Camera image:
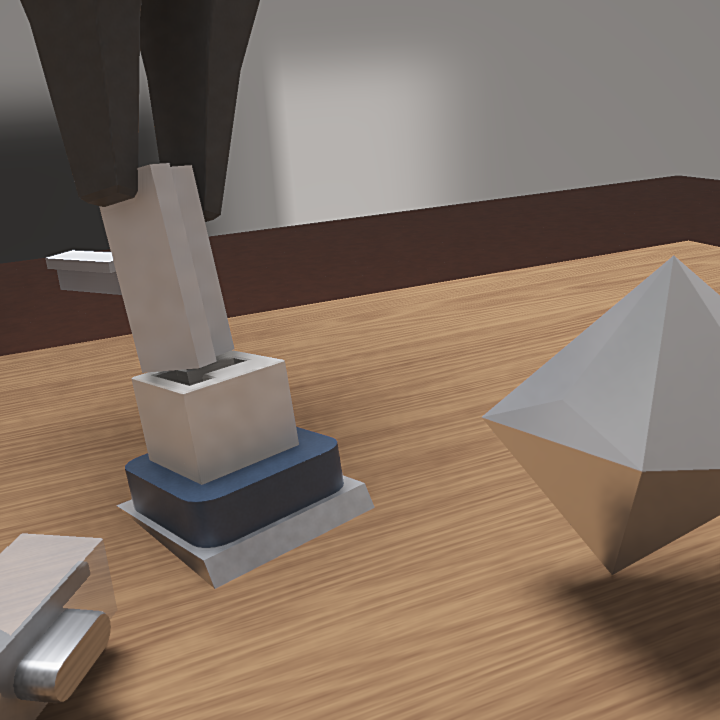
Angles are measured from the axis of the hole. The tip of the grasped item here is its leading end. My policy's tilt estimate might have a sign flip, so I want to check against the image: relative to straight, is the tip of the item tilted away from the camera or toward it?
The tip is tilted toward the camera.

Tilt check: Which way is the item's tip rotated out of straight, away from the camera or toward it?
The tip is rotated 5° toward the camera.

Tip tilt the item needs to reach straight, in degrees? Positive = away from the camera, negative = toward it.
+5°

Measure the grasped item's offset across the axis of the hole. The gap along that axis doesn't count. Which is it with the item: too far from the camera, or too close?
Too far from the camera, 3 mm.

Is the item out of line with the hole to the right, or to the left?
left

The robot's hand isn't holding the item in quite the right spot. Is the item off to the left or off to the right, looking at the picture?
It's off to the left.

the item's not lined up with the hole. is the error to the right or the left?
to the left

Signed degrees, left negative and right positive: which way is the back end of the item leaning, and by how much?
-2°

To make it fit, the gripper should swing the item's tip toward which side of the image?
Left
